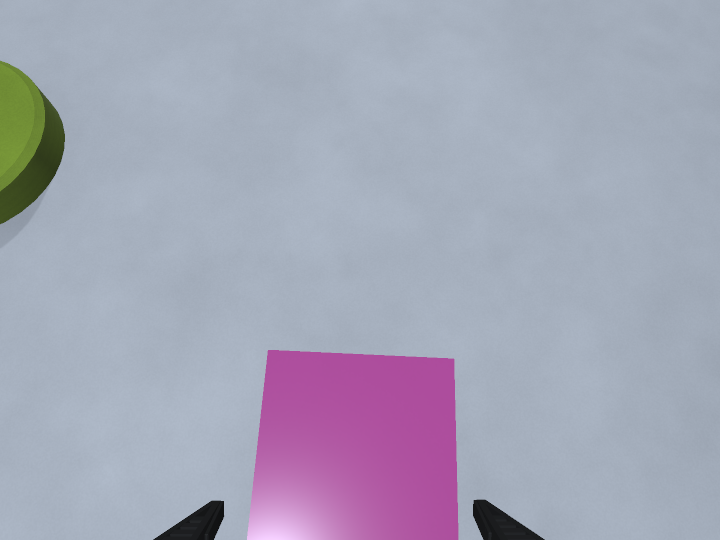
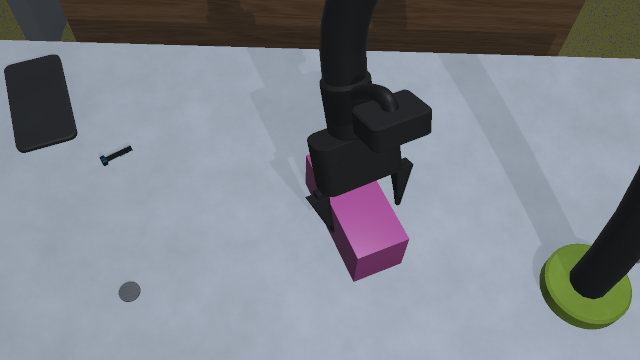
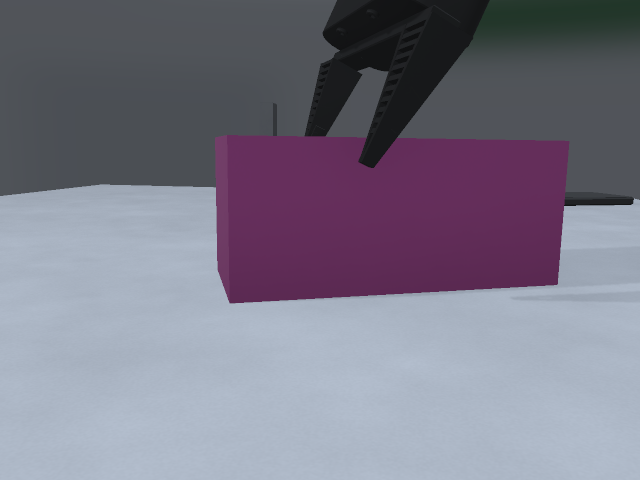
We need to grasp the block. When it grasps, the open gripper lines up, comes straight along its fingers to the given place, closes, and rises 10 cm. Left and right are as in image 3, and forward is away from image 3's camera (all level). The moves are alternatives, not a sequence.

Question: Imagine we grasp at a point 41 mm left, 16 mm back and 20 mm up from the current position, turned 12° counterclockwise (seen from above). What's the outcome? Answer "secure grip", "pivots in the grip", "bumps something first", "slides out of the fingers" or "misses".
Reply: misses

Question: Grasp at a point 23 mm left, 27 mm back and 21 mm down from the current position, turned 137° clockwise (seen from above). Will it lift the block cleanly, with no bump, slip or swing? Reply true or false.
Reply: false

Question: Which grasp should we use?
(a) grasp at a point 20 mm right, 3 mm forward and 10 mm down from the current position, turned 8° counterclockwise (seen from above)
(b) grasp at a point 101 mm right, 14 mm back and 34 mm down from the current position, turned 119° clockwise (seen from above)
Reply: (a)

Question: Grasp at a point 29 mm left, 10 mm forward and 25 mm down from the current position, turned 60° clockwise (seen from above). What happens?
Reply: A finger hits the block on the way in.

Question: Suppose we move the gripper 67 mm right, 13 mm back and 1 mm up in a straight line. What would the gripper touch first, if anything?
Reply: The block

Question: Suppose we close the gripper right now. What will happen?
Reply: It's held firmly, and lifts cleanly.

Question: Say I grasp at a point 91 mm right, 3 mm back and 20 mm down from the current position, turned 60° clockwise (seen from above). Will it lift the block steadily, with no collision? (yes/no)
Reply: no

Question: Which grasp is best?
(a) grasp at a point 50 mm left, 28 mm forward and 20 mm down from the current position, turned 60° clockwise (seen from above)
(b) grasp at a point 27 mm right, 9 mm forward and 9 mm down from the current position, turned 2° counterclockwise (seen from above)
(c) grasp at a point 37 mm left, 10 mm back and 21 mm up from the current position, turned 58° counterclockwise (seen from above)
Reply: (b)

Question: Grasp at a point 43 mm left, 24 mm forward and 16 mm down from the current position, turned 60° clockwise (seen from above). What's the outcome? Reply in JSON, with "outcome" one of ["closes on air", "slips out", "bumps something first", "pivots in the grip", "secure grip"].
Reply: {"outcome": "slips out"}

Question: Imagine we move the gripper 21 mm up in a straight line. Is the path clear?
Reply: Yes.

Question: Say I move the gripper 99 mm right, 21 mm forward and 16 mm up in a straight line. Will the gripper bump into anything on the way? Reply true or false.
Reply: false

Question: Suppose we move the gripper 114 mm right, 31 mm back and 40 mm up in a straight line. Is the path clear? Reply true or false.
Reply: false
